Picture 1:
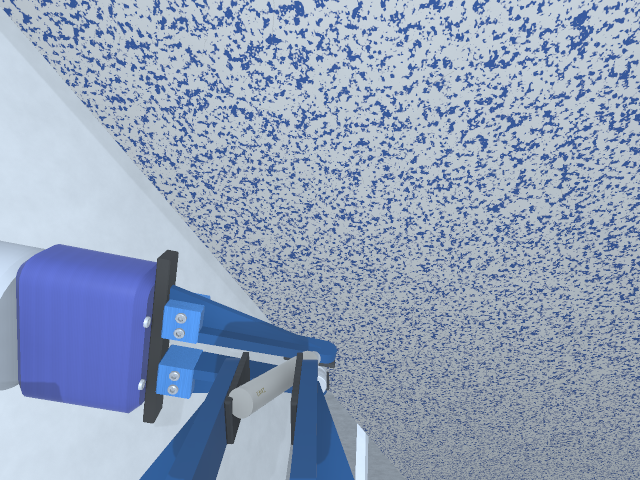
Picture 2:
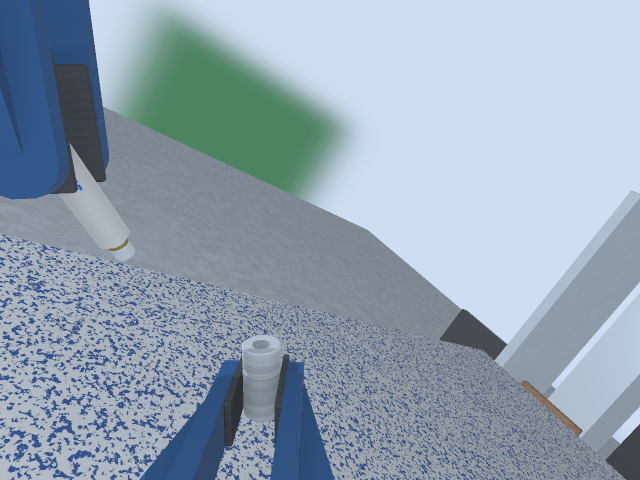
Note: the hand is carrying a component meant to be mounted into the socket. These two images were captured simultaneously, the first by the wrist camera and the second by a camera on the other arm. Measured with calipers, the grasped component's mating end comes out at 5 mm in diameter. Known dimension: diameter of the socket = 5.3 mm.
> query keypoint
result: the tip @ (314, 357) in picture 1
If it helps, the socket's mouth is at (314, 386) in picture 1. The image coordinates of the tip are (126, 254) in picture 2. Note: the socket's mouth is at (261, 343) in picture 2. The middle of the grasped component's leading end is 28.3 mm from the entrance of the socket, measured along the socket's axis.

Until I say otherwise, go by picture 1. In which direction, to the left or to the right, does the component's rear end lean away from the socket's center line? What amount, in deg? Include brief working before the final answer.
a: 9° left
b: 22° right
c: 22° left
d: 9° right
Tip at (314, 357)
30 mm back along its center line: (276, 381)
If it were straight, that would be at (312, 414)
The difference has a component of 37.4 px to the left
At about 3.27 px/mm, that's 37.4 / 3.27 = 11.4 mm
Its rear end leans asin(11.4 / 30) = 22° that way, so its tip points to the right
Answer: c

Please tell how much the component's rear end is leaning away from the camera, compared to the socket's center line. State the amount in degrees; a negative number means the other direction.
-18

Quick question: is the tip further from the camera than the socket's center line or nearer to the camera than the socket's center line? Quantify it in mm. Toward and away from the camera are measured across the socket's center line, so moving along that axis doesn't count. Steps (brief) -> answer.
Picture 1: tip at (314, 357), socket at (314, 386)
Picture 2: tip at (126, 254), socket at (261, 343)
Let g be the gap along the axis, d the offset away from picture 1's camera, and s the offset to the right in picture 1
s ≈ -0.5 mm
In picture 1 it looks -10.0 mm out along the axis: 0.61 g + 0.79 d = -10.0
In picture 2 it looks 24.2 mm out along the axis: 0.87 g + 0.5 s = 24.2
Solving: g = 28.1 mm, d = -34.4 mm
Answer: 34.4 mm nearer
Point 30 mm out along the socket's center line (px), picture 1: (312, 434)
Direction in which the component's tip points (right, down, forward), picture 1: [0.38, 0.04, 0.92]
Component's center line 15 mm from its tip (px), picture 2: (93, 209)
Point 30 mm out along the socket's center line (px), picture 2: (260, 245)
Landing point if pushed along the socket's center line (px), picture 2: (136, 351)
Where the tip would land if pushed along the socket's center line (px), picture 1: (316, 320)

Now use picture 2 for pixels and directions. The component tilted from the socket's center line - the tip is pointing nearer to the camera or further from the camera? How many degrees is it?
21° further

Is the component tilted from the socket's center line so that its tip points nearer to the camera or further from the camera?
Further
